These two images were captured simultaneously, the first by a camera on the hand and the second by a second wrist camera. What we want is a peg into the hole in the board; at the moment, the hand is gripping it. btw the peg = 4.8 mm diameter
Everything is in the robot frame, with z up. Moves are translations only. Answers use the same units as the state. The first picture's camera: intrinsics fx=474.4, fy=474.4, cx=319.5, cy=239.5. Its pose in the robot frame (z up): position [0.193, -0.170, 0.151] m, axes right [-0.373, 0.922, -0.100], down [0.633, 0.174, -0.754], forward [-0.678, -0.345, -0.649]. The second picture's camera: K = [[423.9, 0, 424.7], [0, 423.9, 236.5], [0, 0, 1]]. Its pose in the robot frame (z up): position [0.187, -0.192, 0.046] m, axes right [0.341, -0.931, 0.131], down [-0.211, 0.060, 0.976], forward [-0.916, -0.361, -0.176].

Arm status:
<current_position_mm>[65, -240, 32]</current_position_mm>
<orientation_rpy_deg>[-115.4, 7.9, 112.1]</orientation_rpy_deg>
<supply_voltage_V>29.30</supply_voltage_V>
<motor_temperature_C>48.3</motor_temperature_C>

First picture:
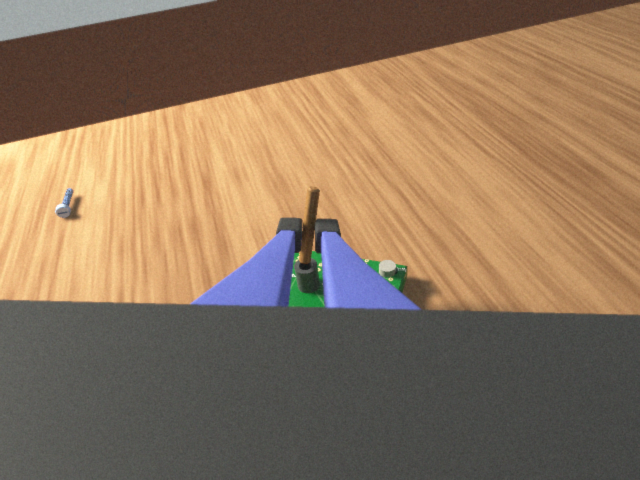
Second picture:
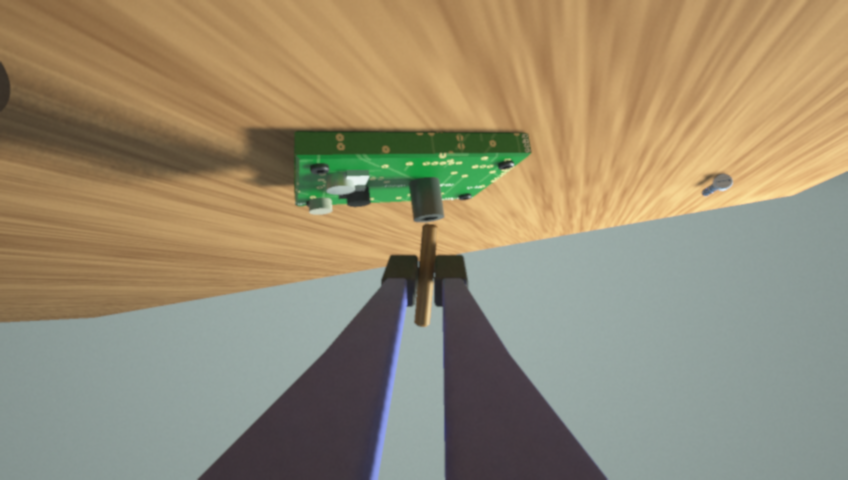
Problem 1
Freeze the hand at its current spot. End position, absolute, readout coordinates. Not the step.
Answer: [65, -240, 32]
